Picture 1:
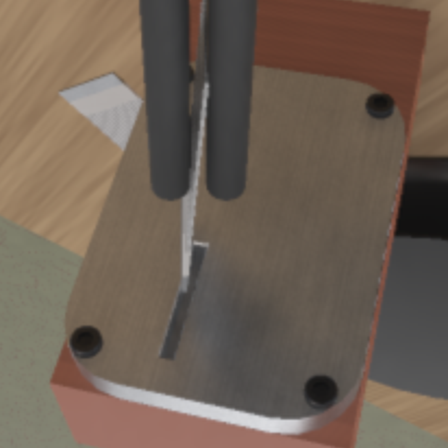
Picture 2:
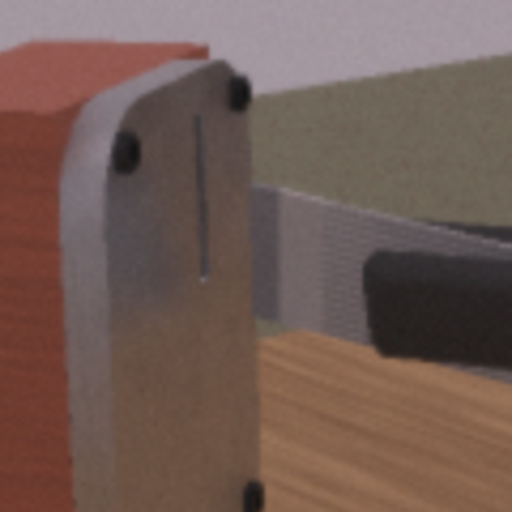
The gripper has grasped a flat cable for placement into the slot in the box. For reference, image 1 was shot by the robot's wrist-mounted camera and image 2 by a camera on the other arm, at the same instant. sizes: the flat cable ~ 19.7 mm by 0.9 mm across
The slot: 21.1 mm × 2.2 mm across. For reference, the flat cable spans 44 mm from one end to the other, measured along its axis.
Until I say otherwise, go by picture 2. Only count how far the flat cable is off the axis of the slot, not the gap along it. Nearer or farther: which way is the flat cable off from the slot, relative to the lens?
Farther
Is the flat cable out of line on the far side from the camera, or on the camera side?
On the far side from the camera, 2.9 mm.
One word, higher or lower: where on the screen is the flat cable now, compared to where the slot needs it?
lower
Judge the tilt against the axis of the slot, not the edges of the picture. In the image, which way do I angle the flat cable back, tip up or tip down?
Tip down
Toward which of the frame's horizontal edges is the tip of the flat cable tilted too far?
Toward the top edge
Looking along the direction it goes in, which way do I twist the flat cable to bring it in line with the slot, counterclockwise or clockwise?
Twist it 15° clockwise.
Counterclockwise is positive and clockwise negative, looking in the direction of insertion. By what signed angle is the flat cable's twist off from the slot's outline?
+15°
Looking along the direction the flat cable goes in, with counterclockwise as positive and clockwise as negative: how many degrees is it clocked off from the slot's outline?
15°
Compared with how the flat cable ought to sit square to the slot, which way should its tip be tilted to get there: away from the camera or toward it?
Toward it
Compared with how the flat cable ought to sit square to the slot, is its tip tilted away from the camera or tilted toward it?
Away from the camera
